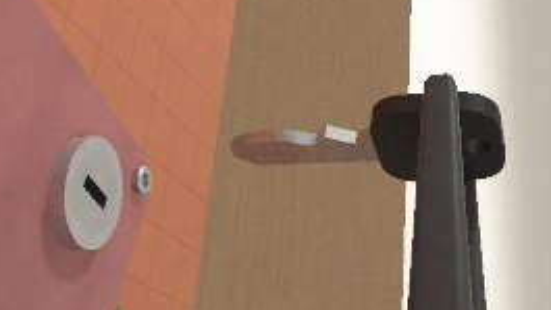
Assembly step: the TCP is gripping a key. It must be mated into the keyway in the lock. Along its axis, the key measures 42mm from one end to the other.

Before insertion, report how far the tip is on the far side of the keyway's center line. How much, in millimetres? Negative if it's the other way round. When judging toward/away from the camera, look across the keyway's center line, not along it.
-5.4

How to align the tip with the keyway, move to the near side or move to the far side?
Far side
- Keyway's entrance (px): (95, 192)
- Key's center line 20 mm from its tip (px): (357, 142)
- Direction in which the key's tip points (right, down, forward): [-0.99, 0.06, 0.13]
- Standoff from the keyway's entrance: 26.1 mm
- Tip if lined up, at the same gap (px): (246, 186)
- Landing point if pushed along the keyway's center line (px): (78, 153)
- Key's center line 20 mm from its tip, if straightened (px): (357, 141)
